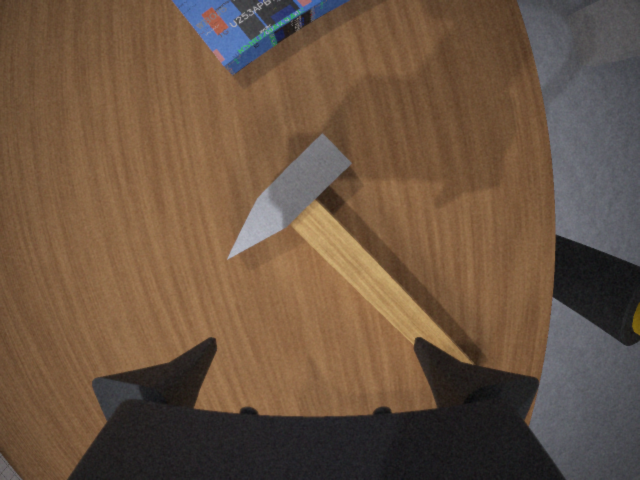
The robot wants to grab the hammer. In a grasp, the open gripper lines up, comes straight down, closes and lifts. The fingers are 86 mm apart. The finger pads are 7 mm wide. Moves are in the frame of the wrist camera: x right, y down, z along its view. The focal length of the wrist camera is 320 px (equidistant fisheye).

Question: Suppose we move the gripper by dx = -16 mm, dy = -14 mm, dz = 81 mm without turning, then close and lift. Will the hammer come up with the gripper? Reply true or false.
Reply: false

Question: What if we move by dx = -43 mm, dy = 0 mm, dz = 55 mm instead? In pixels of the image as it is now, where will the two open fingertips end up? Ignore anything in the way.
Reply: (179, 311) and (317, 316)

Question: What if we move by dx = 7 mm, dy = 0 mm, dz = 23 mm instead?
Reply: (243, 330) and (414, 328)

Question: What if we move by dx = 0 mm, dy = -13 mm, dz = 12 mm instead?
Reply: (222, 308) and (408, 308)

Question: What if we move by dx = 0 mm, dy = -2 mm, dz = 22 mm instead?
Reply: (229, 326) and (402, 325)

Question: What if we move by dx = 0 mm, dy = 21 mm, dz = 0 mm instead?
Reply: (220, 386) and (410, 386)

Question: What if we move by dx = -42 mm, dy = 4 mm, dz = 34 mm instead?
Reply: (167, 326) and (318, 332)

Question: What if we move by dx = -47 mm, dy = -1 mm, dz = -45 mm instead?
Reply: (65, 363) and (299, 394)

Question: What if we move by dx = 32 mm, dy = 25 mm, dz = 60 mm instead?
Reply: (298, 353) and (432, 348)
